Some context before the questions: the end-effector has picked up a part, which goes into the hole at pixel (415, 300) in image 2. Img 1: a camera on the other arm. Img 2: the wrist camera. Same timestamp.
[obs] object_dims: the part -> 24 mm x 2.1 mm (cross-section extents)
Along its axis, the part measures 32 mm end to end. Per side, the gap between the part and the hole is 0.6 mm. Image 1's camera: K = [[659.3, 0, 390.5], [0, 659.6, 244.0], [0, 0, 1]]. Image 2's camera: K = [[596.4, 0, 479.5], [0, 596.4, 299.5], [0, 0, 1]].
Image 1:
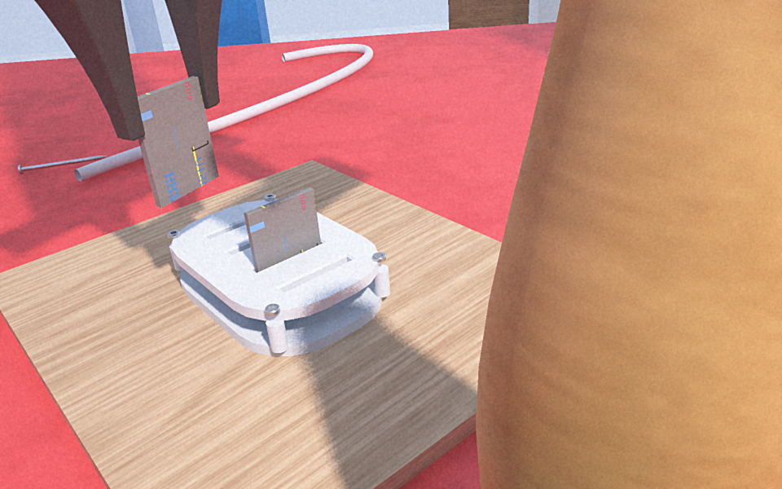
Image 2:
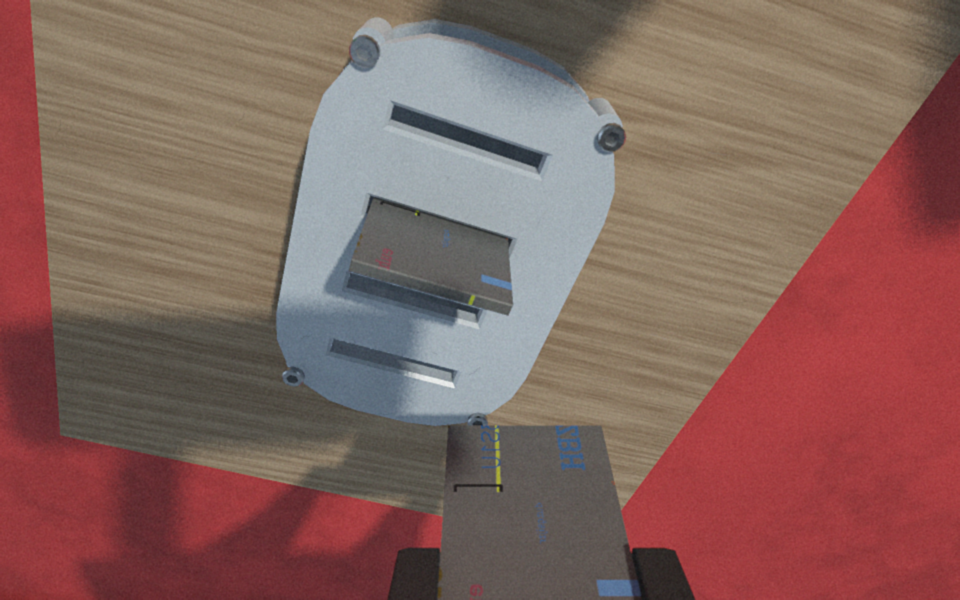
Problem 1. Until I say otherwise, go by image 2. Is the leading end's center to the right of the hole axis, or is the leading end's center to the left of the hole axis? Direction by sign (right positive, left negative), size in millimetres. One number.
19.2
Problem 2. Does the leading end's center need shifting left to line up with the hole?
Yes
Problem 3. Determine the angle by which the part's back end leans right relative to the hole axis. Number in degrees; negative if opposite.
0
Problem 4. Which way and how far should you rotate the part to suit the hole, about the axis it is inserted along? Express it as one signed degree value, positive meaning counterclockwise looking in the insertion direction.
-19°
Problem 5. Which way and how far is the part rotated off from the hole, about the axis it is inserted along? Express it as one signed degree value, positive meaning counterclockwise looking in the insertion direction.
+19°
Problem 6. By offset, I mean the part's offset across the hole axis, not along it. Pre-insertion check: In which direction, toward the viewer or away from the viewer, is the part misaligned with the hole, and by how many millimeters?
Away from the viewer, 7.5 mm
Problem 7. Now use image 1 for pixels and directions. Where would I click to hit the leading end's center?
[189, 191]
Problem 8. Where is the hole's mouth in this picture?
[263, 238]
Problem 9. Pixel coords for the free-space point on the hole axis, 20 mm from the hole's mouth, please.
[253, 184]
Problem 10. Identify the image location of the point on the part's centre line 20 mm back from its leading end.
[174, 128]
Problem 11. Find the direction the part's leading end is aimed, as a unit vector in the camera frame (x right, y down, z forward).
[0.07, 0.87, 0.49]
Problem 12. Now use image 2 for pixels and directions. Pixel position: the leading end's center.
[524, 429]
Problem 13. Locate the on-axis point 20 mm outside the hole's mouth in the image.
[403, 372]
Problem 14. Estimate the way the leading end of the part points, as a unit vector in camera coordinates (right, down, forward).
[0.00, -0.55, 0.83]
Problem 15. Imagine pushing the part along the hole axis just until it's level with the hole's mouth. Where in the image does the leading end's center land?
[516, 336]
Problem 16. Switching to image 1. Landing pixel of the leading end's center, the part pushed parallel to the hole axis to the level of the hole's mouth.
[205, 259]
